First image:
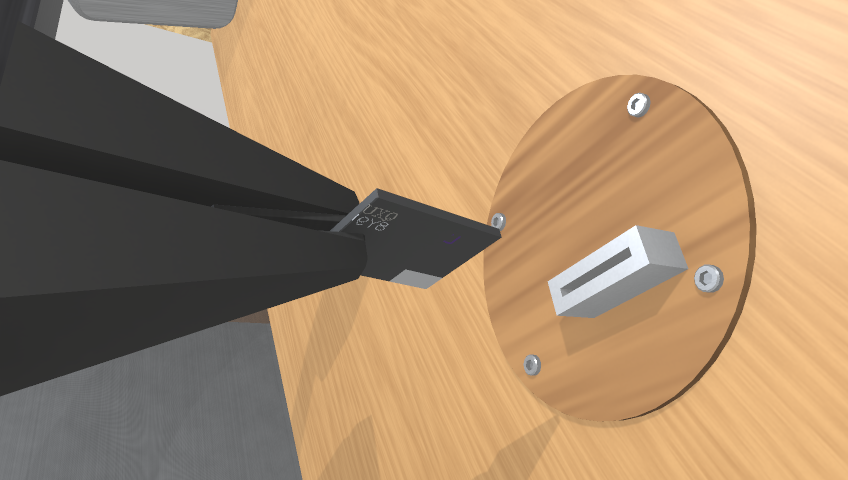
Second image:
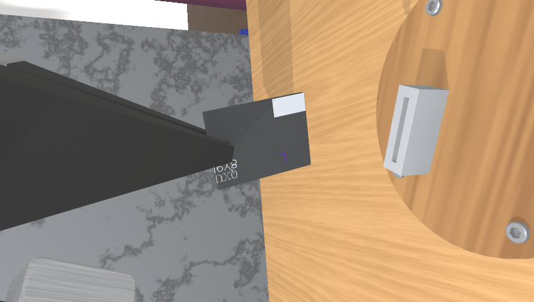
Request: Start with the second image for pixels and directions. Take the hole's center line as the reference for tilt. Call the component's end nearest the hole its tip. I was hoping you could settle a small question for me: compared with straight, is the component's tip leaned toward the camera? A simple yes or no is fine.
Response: Yes
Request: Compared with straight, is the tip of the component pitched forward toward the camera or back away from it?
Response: The tip is pitched forward toward the camera.
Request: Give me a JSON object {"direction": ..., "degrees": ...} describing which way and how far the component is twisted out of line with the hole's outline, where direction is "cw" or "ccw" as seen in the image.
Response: {"direction": "ccw", "degrees": 3.9}
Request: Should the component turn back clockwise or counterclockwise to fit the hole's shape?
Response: clockwise
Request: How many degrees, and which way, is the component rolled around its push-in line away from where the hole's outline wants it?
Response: 3.9° counterclockwise.
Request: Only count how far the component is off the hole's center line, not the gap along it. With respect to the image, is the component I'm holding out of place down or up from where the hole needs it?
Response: up
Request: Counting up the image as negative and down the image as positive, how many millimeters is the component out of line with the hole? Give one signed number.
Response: -1.2 mm
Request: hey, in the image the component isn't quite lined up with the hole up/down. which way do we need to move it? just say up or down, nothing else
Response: down
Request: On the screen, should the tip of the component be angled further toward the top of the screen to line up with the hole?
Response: No
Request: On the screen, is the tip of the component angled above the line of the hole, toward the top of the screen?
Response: Yes
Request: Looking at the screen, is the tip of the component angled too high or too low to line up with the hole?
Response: Too high
